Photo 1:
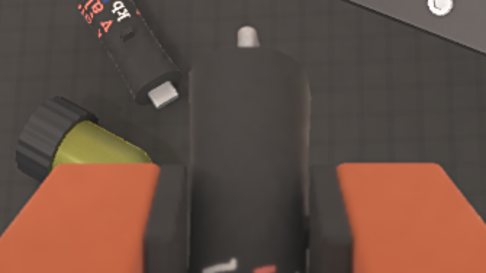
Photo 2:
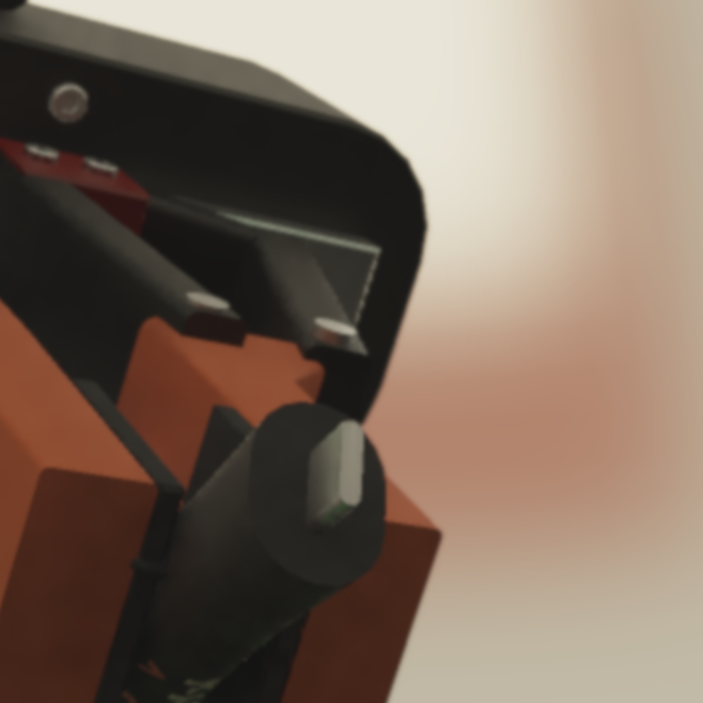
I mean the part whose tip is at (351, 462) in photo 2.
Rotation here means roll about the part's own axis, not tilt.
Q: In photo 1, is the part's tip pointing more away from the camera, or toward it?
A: away

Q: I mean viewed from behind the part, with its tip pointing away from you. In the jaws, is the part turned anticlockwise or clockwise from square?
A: anticlockwise
